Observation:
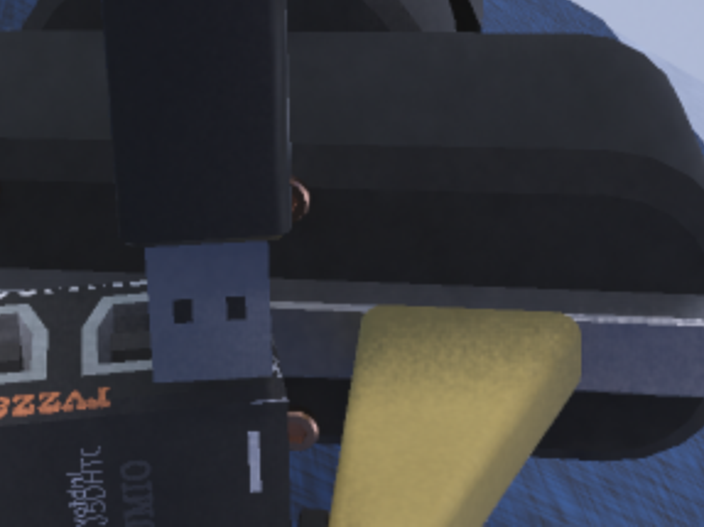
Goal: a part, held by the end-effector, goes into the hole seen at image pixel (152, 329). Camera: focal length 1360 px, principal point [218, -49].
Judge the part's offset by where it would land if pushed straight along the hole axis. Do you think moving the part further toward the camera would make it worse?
Yes

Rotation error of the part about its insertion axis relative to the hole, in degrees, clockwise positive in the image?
+4

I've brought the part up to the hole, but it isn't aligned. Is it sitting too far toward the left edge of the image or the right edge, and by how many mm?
The right edge, 4.2 mm
